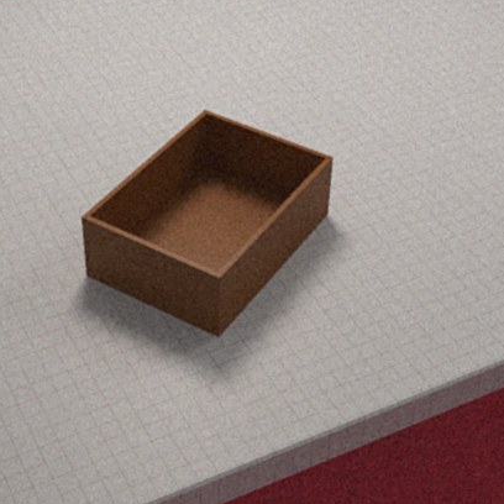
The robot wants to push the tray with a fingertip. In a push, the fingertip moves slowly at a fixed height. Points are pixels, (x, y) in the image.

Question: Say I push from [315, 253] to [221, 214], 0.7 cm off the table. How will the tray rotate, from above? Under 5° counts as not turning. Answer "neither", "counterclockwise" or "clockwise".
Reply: counterclockwise
